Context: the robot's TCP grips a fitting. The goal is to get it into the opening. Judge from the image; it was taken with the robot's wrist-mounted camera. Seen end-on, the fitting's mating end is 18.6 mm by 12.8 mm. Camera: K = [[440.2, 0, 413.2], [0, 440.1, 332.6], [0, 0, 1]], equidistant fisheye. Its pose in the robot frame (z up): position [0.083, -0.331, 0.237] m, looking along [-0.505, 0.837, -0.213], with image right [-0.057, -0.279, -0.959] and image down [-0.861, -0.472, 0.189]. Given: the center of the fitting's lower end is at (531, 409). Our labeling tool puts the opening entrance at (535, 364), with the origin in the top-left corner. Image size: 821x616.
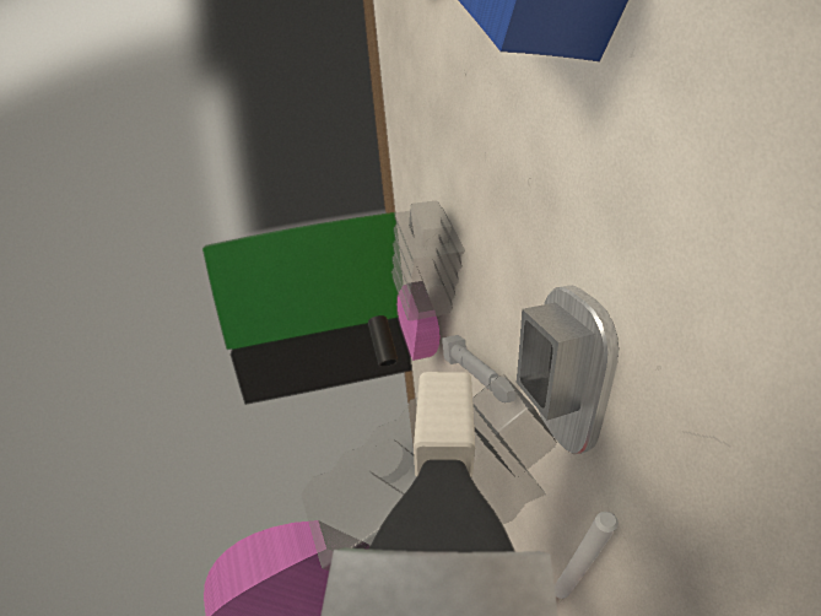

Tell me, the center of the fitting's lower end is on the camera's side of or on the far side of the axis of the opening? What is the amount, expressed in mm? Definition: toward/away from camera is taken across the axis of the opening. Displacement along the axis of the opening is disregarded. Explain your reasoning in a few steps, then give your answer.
Tip at (531, 409), opening at (535, 364)
Gap along the axis ≈ 9.1 mm
Pushed straight in, it lands at (566, 399)
Its miss has a component of 21.4 px towards the camera
Scale that way ≈ 1.96 px/mm
Offset = 21.4 / 1.96 = 10.9 mm
Answer: camera's side, 10.9 mm

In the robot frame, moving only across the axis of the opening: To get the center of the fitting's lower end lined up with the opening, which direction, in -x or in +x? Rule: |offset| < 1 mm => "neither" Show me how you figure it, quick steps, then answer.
Move down in the image ≈ -10.0 mm, along [-0.74, -0.67, 0.00]
Move away from the camera ≈ 10.9 mm, along [-0.67, 0.74, 0.00]
x: -10.0 × -0.74 + 10.9 × -0.67 = 0.1 mm
Answer: neither

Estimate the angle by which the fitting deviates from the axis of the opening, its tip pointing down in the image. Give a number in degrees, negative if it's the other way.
-25

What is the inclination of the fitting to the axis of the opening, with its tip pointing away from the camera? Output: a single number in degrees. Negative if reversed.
-19

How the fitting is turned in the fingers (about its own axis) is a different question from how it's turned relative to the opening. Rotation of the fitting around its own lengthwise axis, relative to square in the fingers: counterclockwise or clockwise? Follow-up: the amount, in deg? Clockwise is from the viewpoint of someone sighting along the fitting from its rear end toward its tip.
counterclockwise, 2 degrees

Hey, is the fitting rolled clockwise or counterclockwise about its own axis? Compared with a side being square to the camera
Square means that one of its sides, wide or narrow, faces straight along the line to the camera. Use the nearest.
counterclockwise

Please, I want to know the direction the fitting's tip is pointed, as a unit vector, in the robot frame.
[0.52, 0.06, -0.85]

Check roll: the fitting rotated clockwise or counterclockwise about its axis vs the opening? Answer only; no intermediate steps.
clockwise

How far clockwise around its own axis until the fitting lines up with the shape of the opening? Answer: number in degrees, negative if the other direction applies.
-4

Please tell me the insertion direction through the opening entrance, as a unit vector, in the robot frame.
[0.00, 0.00, -1.00]

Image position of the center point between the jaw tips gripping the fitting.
(444, 468)

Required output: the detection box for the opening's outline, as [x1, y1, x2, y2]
[519, 317, 553, 411]

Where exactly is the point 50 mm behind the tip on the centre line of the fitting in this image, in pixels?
(359, 540)

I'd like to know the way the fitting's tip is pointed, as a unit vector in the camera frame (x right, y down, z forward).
[0.77, -0.63, -0.03]
